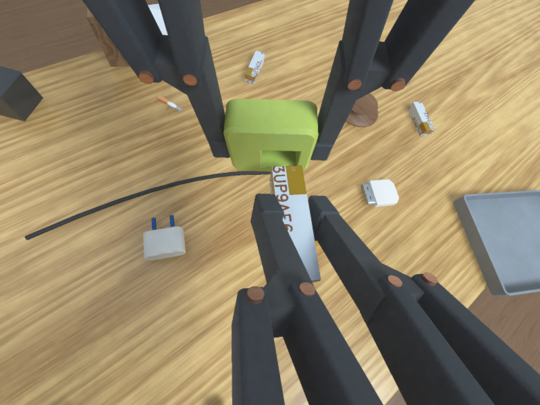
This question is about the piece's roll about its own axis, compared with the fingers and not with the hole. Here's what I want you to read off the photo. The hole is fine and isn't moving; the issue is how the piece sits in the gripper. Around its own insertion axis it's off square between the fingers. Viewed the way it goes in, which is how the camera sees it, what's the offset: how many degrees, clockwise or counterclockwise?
13 degrees counterclockwise

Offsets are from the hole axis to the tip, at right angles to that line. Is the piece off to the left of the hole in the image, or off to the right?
It's off to the right.

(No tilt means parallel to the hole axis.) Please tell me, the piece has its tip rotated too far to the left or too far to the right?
Too far to the left.

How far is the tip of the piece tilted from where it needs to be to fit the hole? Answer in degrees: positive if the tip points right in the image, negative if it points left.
-7°

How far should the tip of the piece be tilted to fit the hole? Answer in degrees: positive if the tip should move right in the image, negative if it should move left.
+7°

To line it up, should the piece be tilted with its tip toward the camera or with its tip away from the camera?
Tilt it 3° with its tip toward the camera.

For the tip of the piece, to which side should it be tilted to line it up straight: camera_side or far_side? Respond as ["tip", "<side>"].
["tip", "camera_side"]
